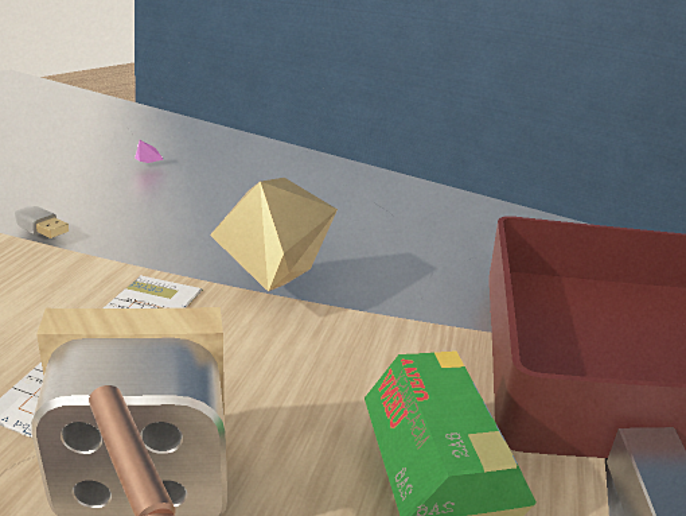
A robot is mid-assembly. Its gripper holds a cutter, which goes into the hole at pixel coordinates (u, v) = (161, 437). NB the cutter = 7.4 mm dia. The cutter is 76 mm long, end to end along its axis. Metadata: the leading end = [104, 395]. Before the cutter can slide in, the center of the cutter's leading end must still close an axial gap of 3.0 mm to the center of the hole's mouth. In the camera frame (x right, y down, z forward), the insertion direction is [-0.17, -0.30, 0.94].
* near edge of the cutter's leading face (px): [105, 385]
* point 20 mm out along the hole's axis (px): [161, 499]
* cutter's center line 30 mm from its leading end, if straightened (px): [91, 494]
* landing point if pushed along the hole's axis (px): [105, 387]

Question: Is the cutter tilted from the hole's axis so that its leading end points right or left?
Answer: left

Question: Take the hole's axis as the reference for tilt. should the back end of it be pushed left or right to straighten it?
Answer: left

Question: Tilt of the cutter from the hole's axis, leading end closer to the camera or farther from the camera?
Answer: closer

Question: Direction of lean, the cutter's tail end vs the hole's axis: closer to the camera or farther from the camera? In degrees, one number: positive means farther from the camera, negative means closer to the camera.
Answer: 5

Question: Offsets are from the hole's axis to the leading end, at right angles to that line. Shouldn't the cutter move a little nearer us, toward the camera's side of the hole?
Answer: No

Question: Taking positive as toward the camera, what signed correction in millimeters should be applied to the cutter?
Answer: -12.8 mm
